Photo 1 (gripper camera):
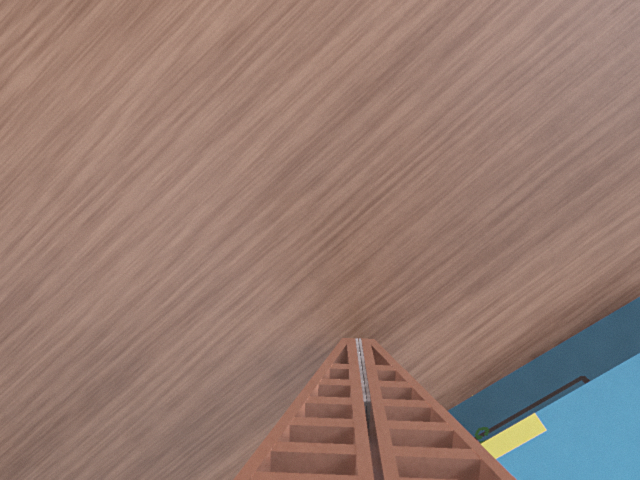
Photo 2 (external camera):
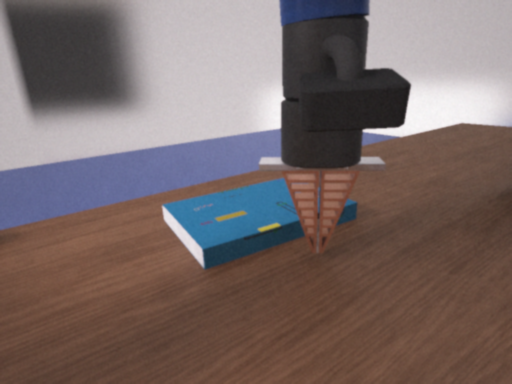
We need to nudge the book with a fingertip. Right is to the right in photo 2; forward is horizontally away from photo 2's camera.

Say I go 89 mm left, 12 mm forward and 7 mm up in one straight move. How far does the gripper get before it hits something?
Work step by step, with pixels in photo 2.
Path of the gripper's tip: [316, 249] to [219, 239]
Height above the table: 9 mm to 15 mm
After 46 mm, a finger hits the book at [257, 232].
Answer: About 46 mm
